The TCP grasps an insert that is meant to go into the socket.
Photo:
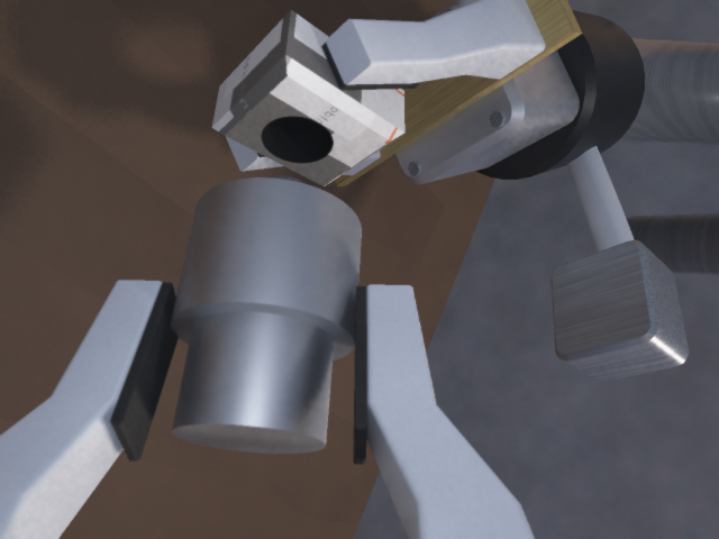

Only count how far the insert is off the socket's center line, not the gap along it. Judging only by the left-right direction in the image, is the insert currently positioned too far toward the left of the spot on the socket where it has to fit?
Yes
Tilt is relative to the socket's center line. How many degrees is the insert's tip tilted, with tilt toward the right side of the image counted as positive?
2°
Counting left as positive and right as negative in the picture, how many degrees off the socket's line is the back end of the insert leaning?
2°
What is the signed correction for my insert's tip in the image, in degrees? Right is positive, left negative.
-2°
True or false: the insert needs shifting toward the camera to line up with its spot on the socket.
False
